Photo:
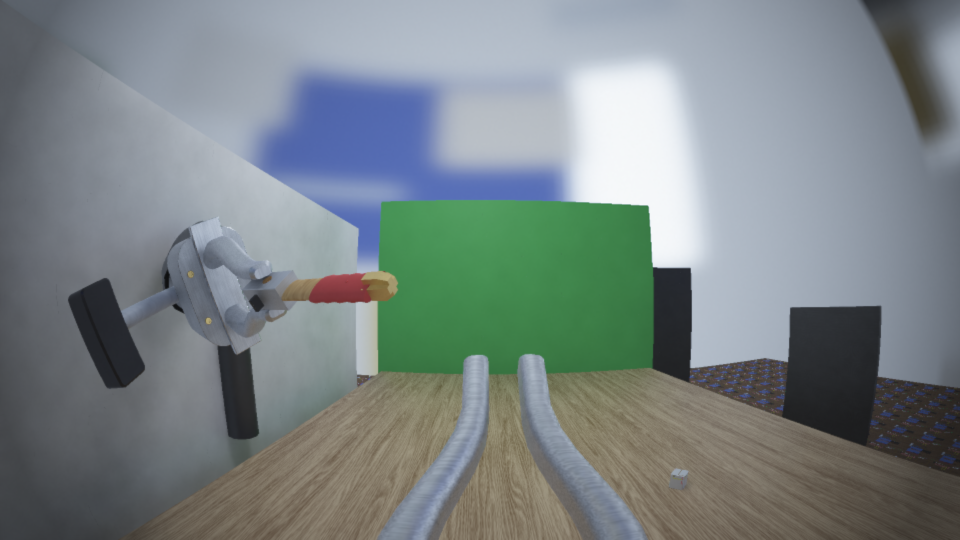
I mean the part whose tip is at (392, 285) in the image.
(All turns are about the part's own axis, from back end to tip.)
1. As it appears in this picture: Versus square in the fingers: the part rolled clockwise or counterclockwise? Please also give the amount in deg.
Counterclockwise, 16°

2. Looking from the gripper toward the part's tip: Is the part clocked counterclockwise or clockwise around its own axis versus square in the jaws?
Clockwise

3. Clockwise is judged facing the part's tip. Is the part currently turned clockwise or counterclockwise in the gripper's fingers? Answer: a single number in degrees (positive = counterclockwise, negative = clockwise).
16
